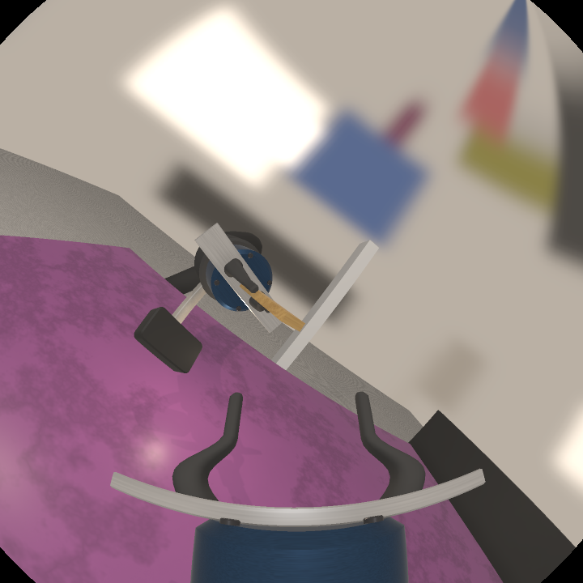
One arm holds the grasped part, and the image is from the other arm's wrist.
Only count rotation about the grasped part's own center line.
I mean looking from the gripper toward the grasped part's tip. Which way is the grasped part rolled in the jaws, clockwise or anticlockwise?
Clockwise

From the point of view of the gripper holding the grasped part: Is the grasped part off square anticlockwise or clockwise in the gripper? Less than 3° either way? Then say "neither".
Clockwise

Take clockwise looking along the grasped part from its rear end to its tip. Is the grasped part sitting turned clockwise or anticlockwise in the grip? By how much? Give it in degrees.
18° clockwise

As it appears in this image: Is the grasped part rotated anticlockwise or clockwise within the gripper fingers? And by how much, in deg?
18° anticlockwise
